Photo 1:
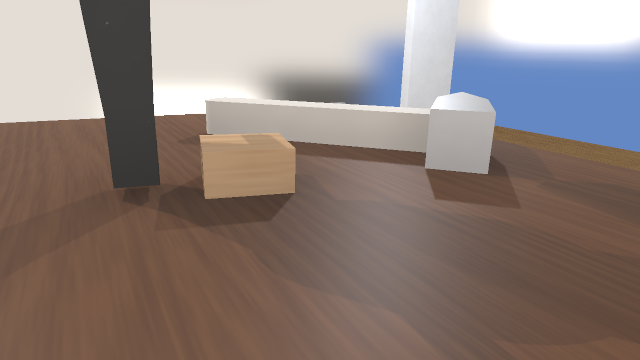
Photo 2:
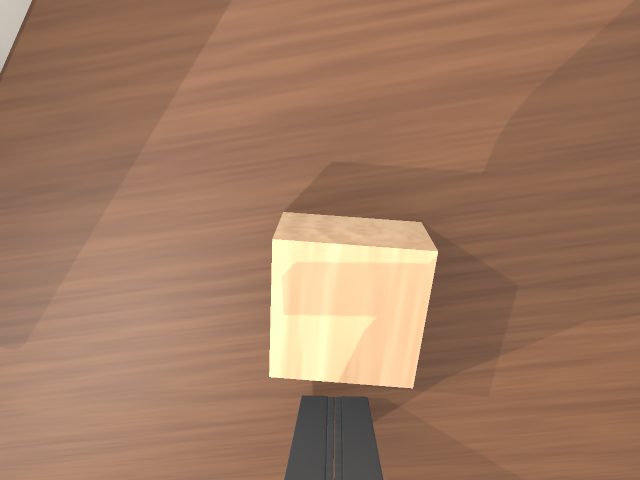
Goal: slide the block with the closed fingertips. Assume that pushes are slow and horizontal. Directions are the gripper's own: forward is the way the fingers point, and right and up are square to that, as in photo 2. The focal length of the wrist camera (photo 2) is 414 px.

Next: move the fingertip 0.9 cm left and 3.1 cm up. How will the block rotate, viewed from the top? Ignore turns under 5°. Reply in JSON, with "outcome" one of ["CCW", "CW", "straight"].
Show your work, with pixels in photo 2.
The push goes from (334, 418) to (301, 333).
In photo 2, it goes mostly up.
The center of mass is at (346, 298). Projected to the push's height, it's at (346, 288).
The push's line passes left of the center of mass.
Pushing up, left of the center of mass, turns it clockwise.
Answer: {"outcome": "CW"}

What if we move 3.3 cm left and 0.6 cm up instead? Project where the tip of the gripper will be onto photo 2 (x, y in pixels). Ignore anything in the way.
(227, 400)

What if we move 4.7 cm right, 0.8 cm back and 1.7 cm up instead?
(507, 397)
